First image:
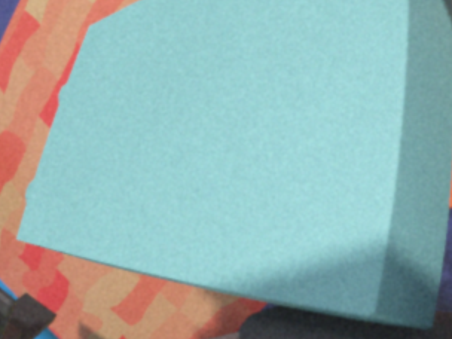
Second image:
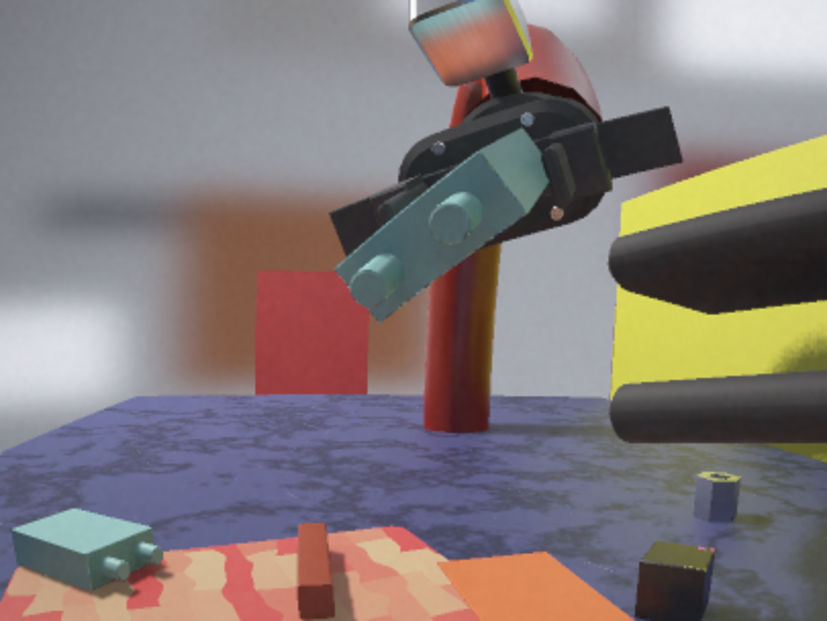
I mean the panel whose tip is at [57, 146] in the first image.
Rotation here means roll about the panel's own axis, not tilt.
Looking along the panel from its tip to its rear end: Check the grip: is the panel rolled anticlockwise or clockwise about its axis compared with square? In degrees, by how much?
Anticlockwise, 19 degrees

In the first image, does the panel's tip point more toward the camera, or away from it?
Away

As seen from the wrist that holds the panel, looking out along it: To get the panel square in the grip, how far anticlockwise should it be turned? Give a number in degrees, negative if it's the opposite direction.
+19

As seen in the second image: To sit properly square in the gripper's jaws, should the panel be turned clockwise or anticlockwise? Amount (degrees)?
Clockwise, 19 degrees
